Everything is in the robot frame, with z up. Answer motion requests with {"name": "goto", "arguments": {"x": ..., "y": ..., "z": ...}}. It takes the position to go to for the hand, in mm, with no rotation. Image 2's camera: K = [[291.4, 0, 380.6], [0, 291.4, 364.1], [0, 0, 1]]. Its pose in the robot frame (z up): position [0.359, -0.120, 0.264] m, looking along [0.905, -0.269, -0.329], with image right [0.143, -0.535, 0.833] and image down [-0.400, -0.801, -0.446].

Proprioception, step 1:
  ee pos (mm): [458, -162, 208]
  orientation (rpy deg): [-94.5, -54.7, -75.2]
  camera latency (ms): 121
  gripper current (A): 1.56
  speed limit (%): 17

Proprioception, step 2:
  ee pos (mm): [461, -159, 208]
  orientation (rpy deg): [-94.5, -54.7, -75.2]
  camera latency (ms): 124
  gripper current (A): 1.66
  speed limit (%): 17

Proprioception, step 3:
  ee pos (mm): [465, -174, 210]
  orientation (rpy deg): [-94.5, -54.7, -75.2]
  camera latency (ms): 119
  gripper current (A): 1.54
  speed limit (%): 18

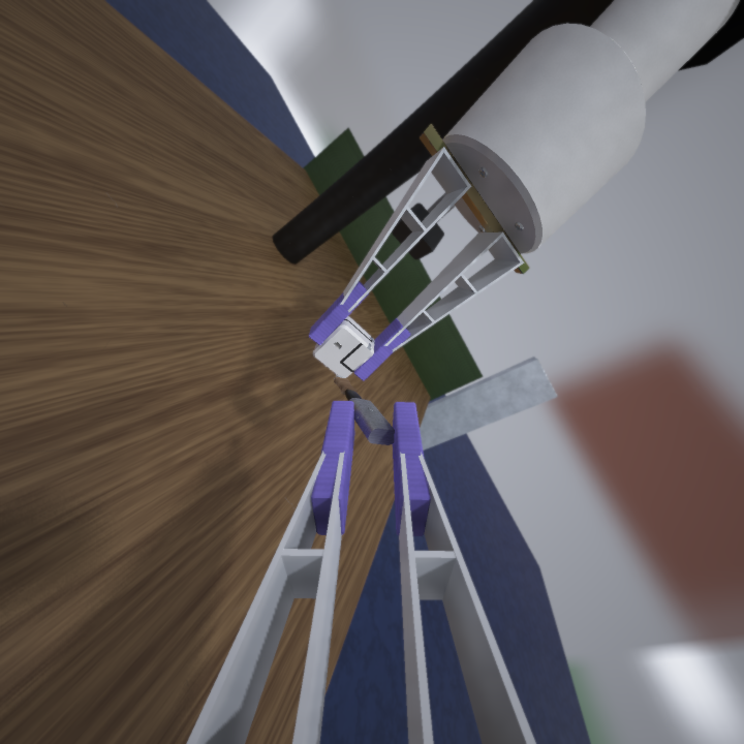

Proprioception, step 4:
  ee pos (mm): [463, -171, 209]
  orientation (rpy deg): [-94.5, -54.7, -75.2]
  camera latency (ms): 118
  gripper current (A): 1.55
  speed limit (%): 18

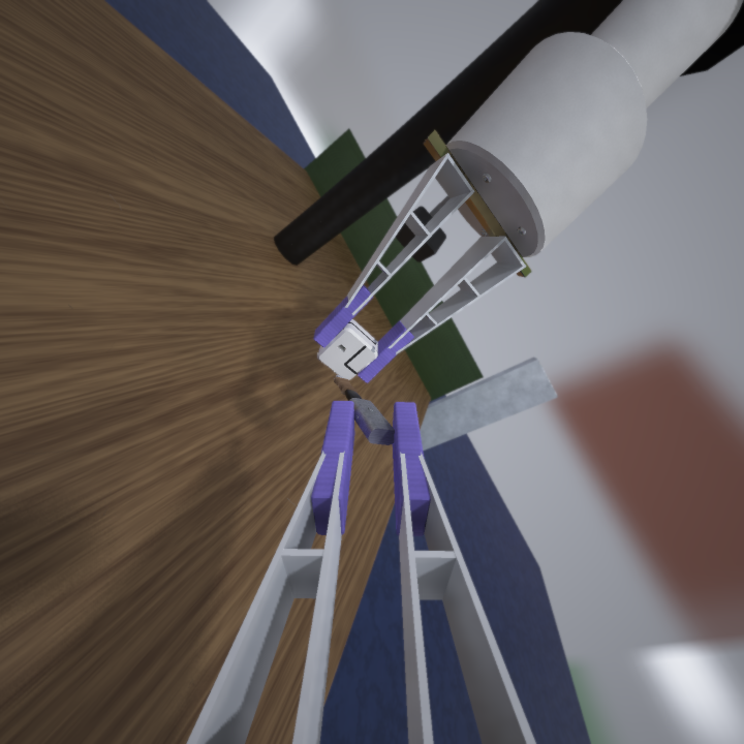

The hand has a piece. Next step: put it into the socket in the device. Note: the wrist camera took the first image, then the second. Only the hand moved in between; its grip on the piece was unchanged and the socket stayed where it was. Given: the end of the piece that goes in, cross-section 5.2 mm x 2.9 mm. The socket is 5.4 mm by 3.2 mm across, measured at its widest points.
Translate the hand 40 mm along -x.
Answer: {"name": "goto", "arguments": {"x": 423, "y": -171, "z": 209}}
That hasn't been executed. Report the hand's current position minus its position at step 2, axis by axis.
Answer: [2, -12, 1]
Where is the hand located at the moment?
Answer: [463, -171, 209]
